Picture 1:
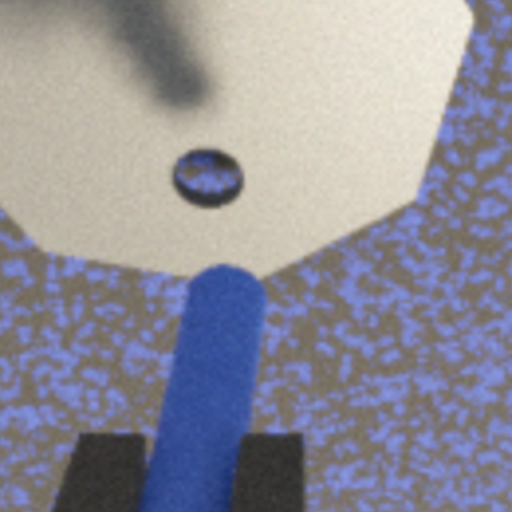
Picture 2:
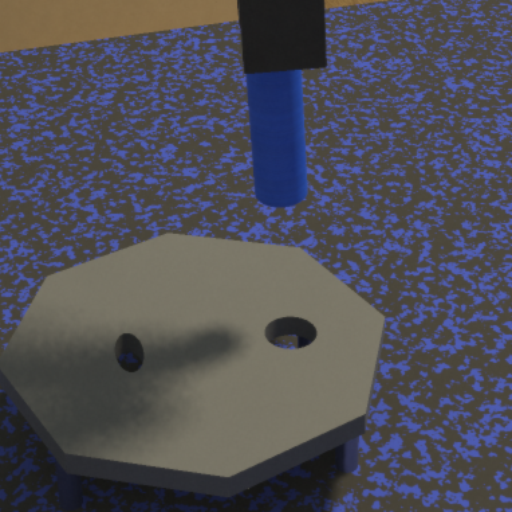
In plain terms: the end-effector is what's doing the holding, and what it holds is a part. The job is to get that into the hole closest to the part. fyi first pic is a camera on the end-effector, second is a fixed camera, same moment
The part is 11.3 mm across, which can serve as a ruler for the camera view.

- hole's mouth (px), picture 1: (208, 178)
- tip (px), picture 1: (227, 297)
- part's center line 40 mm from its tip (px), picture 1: (194, 484)
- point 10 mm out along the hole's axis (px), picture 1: (205, 213)
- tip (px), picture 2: (281, 191)
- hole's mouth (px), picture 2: (290, 332)
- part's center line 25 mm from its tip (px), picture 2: (274, 91)
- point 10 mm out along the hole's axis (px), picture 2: (290, 295)
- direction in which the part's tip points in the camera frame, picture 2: [0.07, 0.85, 0.52]
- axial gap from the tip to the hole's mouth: 34.1 mm
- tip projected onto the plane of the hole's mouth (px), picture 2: (281, 322)
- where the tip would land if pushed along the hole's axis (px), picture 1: (231, 168)
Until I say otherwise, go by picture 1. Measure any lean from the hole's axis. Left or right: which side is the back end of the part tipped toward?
Left
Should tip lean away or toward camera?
toward
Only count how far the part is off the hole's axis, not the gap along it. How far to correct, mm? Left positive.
3.6 mm
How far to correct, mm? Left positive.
3.6 mm
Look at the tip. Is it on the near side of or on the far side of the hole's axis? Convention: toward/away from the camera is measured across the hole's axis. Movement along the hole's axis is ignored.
near side
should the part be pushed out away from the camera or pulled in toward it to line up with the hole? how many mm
pushed out away from the camera, 2.3 mm
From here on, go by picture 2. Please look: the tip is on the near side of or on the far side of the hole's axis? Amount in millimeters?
far side, 3.7 mm
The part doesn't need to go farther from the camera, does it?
No, it doesn't.
